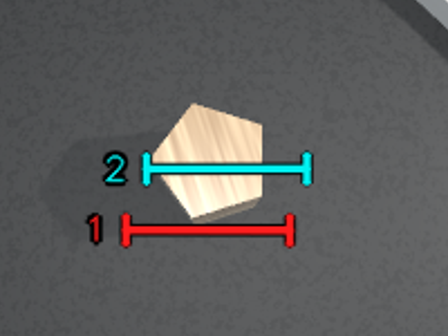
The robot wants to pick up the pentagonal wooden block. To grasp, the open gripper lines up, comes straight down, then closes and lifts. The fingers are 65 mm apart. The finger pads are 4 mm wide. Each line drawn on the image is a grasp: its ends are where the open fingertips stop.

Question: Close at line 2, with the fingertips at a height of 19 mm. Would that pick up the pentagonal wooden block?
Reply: Yes.
